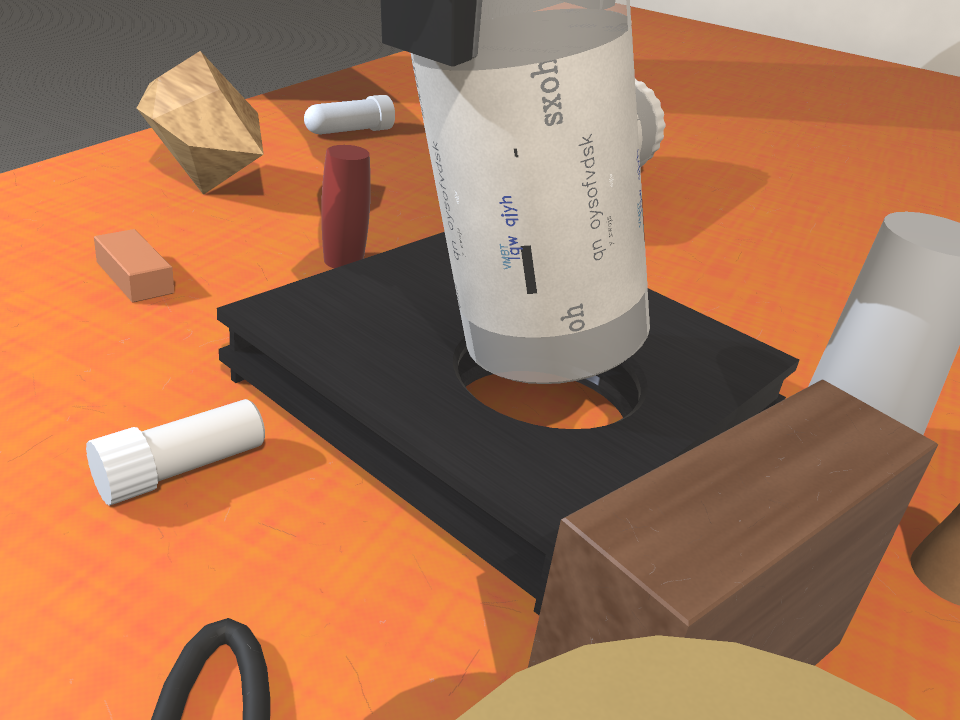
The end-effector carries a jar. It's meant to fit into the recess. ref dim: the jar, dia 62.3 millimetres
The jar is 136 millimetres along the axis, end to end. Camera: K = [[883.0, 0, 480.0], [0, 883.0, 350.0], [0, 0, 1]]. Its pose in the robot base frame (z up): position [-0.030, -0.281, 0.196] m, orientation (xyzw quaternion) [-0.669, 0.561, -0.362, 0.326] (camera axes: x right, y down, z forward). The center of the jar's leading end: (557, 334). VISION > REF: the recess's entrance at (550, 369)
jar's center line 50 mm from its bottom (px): (540, 198)
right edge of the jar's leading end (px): (644, 331)
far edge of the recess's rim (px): (558, 324)
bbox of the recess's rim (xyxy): [459, 322, 641, 425]
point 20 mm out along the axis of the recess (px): (559, 319)
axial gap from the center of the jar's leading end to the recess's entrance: 13.7 mm
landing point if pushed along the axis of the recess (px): (551, 368)
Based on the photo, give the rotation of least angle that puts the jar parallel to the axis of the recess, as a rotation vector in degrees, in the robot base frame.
[15, 2, 0]
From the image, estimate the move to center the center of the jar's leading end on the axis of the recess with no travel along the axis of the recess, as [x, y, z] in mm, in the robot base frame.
[-0.7, 0.3, 0.0]
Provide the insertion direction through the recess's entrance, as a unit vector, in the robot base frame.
[0.00, 0.00, -1.00]
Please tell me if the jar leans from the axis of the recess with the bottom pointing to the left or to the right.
right
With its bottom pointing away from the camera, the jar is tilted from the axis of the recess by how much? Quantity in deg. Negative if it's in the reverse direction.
2.8
